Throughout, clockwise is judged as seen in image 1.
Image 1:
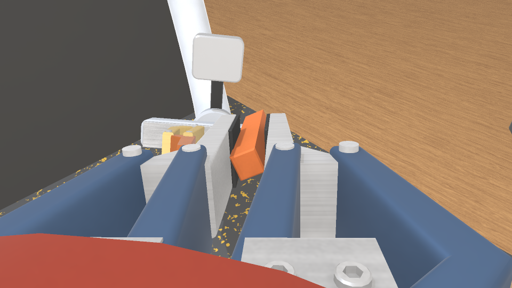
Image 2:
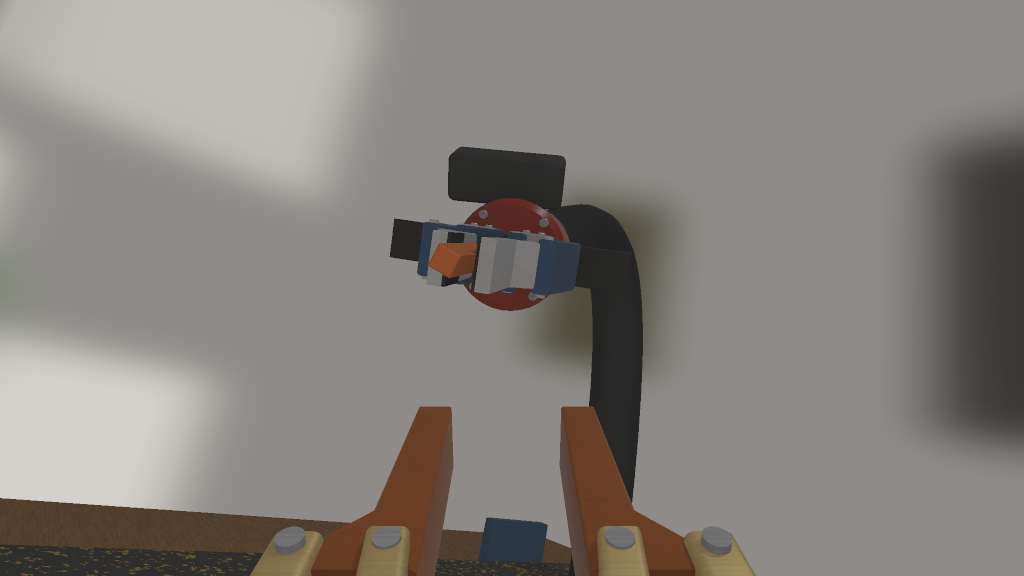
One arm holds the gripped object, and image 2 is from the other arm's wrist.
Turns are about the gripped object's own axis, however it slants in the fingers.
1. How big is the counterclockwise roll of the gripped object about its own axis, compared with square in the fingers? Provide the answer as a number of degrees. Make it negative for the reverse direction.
+21.3
